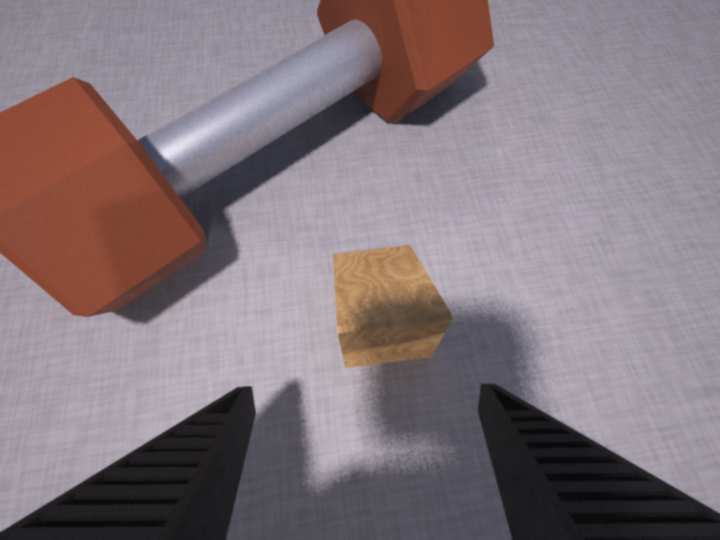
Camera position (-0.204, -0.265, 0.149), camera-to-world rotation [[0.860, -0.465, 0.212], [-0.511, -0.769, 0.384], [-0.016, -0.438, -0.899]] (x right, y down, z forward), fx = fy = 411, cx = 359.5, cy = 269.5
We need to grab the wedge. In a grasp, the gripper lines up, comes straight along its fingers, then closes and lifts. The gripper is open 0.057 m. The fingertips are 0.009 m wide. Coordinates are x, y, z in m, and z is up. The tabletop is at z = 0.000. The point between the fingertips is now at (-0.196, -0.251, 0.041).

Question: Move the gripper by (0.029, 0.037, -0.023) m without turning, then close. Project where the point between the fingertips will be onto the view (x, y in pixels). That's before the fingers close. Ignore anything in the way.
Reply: (382, 272)

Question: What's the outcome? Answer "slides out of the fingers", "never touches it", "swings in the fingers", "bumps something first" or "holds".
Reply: holds

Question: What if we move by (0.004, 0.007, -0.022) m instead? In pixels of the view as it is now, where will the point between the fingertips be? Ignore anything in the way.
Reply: (366, 382)

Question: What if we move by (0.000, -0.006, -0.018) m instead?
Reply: (377, 427)

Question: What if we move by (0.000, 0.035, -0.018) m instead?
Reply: (311, 312)

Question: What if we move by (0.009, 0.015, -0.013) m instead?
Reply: (365, 343)

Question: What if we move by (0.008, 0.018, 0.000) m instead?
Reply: (358, 325)

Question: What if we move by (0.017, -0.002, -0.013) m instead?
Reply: (421, 379)

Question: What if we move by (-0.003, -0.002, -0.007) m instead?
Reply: (361, 416)

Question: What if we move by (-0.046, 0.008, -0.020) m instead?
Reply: (211, 470)
